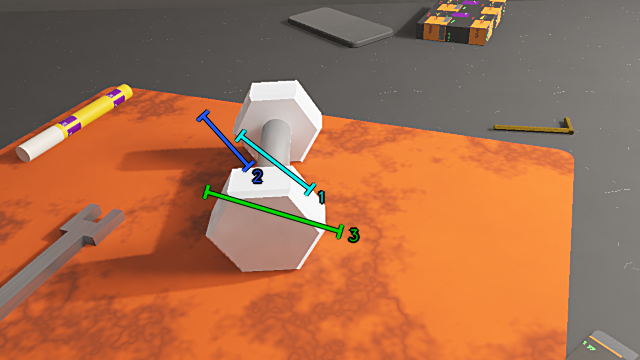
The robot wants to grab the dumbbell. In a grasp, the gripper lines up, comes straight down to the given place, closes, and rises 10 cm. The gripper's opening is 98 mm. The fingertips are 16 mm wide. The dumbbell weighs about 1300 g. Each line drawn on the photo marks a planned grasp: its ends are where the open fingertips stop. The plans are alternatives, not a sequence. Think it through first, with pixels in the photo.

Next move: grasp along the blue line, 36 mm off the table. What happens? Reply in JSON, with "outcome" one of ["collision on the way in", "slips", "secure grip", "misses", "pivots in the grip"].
Open fingertips: (202, 115) and (248, 166)
Way in: a finger hits the dumbbell at (261, 161).
Answer: {"outcome": "collision on the way in"}

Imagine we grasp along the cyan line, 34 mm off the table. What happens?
Open fingertips: (240, 135) and (310, 189)
Way in: a finger hits the dumbbell at (242, 111).
Answer: A finger hits the dumbbell on the way in.
